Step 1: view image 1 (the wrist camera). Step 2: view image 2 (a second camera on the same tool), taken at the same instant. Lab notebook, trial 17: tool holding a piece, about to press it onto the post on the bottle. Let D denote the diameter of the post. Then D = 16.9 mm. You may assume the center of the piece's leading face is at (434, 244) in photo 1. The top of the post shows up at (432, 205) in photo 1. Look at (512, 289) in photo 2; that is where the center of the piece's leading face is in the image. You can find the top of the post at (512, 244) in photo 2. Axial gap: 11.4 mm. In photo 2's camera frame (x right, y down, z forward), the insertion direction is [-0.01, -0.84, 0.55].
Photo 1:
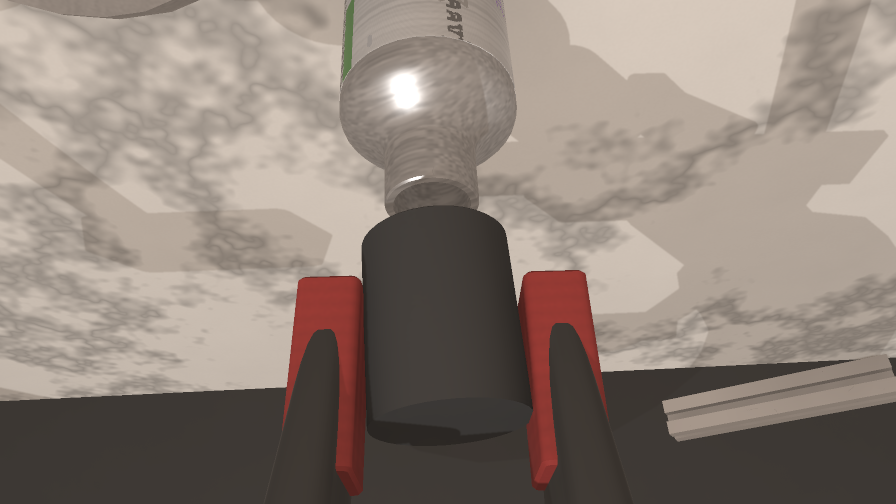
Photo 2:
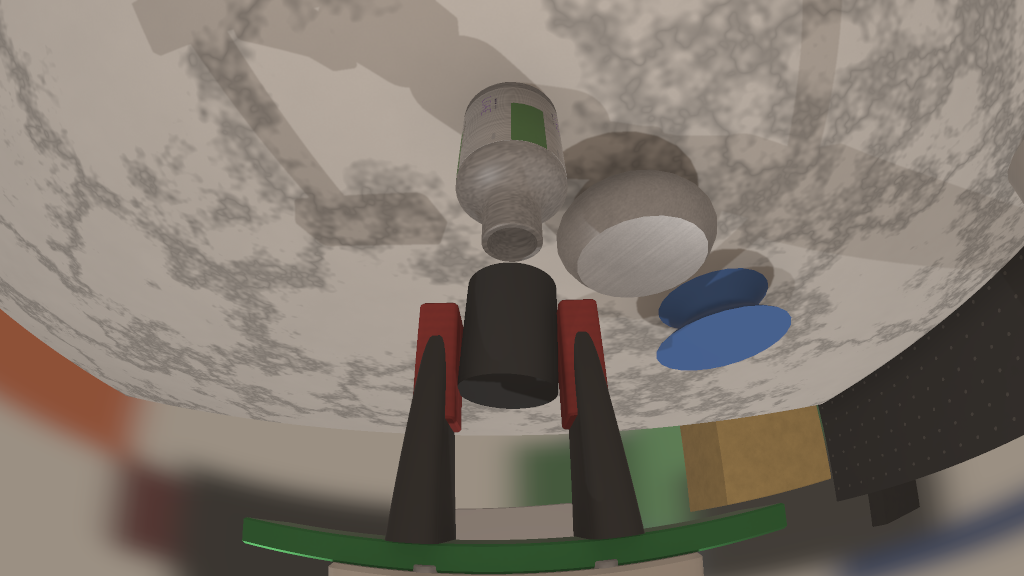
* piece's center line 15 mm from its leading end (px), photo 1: (442, 330)
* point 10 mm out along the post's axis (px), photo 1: (434, 253)
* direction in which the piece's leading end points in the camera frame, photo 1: [-0.09, -0.86, 0.49]
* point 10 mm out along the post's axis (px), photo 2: (512, 274)
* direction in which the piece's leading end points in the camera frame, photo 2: [0.04, -0.82, 0.57]
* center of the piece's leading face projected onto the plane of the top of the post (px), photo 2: (511, 255)
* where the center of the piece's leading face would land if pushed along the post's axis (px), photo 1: (432, 188)
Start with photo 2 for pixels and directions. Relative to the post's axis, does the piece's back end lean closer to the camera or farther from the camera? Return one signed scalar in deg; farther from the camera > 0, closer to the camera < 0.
-2
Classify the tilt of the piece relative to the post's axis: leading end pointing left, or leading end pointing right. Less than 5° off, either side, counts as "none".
none
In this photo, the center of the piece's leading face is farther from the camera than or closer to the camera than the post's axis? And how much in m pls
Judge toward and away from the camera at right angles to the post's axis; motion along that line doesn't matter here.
0.0050 m farther
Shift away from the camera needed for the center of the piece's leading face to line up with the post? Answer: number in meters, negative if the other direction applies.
-0.0050
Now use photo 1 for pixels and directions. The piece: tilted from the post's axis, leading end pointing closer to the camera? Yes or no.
yes
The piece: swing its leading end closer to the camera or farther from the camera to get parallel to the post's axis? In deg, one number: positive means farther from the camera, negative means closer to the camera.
2
